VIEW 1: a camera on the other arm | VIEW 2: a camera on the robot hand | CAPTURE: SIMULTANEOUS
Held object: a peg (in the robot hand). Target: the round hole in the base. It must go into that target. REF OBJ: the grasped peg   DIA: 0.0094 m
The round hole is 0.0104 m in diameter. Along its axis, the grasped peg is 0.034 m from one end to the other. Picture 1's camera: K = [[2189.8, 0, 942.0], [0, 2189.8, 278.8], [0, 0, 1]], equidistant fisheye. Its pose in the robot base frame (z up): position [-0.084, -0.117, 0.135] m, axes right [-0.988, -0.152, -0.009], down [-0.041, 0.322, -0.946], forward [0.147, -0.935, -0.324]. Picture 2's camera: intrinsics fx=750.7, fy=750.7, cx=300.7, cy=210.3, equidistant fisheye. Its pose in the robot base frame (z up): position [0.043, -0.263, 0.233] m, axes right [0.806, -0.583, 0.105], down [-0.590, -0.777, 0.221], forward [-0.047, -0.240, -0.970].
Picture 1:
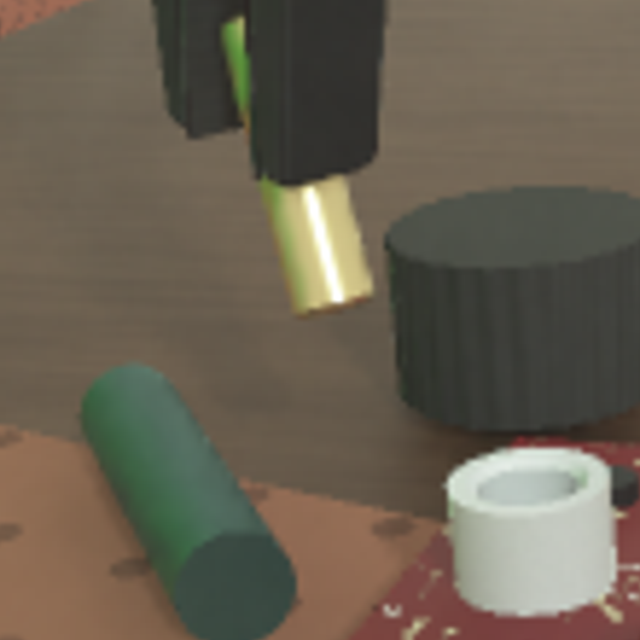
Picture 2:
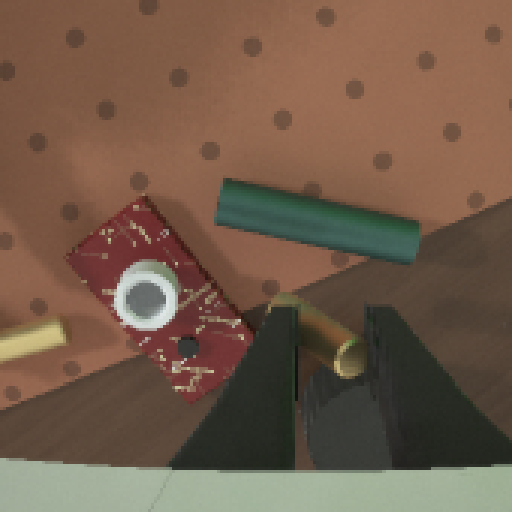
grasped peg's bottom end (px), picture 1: (336, 310)
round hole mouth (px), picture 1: (527, 480)
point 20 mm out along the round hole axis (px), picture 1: (512, 289)
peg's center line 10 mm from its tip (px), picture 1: (312, 222)
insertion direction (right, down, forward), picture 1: [0.01, 0.95, 0.32]
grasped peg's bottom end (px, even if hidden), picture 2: (282, 309)
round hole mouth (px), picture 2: (145, 301)
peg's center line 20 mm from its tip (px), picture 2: (322, 337)
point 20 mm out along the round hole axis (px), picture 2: (138, 329)
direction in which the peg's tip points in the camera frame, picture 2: [-0.48, -0.22, 0.85]
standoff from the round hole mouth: 9.3 mm
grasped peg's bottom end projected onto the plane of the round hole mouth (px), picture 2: (279, 296)
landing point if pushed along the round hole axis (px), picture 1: (344, 389)
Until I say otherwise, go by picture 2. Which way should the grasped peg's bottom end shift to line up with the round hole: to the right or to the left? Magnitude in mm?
left, 35.2 mm
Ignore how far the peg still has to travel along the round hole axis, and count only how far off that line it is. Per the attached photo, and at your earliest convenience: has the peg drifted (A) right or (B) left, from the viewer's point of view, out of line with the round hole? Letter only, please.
A
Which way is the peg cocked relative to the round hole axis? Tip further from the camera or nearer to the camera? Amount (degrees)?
0.0 degrees
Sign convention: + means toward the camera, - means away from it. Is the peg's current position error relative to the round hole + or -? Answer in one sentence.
The error is +.
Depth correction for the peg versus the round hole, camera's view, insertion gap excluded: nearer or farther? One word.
farther
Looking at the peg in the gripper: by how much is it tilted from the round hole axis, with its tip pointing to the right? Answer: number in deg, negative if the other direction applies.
-22.8
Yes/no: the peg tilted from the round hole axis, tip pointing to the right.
no
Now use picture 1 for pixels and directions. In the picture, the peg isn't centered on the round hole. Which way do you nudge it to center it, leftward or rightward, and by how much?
Rightward, 18.3 mm
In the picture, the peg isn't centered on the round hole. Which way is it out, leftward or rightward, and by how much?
Leftward, 18.3 mm
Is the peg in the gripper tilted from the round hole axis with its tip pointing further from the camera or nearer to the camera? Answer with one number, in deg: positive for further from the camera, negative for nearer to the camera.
-20.4
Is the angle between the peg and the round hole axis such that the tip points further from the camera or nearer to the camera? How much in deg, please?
nearer, 20.4 degrees
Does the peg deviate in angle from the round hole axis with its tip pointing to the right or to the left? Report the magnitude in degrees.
right, 10.3 degrees
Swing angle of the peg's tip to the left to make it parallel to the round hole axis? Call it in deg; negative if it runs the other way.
+10.3
